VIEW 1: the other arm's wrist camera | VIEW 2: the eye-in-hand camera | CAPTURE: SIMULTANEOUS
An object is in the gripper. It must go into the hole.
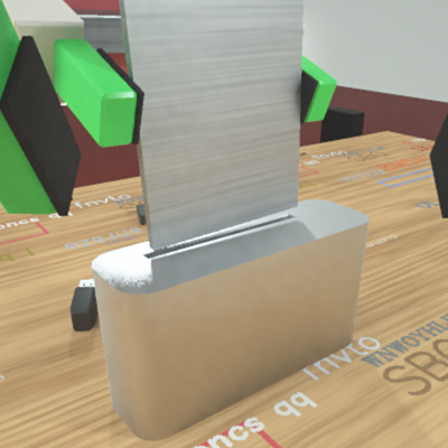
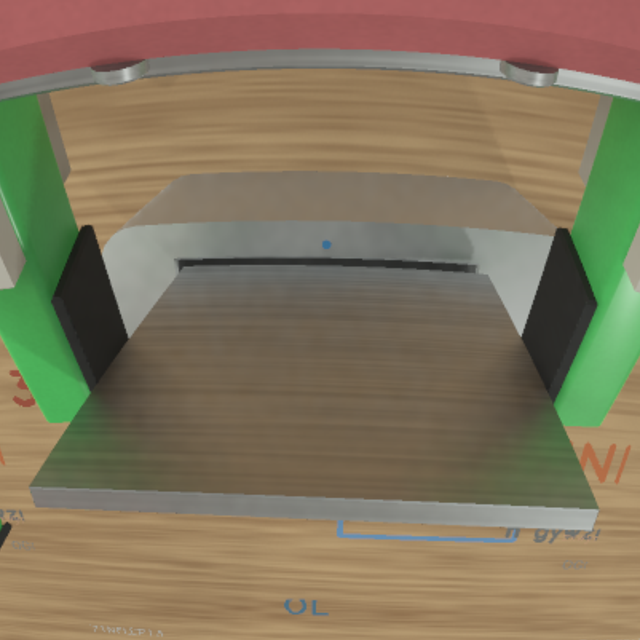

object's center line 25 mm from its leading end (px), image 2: (329,314)
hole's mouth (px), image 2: (326,266)
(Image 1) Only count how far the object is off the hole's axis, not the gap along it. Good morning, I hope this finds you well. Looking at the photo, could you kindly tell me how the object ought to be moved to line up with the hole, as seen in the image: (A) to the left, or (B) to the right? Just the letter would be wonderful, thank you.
A
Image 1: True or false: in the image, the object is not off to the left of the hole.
True
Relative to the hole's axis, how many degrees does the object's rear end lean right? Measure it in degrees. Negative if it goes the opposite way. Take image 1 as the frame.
-2.0
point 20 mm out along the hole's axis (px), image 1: (224,182)
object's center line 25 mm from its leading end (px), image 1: (227,160)
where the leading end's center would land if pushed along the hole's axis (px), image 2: (334,268)
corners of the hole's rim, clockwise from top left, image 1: (143,254), (288,214), (293,216), (148,258)
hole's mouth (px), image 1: (225,234)
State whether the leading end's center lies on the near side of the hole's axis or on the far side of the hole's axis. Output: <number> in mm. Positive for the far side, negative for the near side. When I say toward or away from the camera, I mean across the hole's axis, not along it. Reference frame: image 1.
+1
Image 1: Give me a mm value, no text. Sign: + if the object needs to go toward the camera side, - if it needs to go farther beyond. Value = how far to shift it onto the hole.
1
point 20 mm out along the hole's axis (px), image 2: (324,298)
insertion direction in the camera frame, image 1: [-0.01, 0.87, 0.48]
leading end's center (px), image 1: (229,225)
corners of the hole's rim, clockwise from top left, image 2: (177,260), (476,266), (475,280), (178,274)
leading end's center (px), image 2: (334,272)
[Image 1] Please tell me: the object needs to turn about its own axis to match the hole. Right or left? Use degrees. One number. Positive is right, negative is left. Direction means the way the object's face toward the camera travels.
-0.2
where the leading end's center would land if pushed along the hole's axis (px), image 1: (229,233)
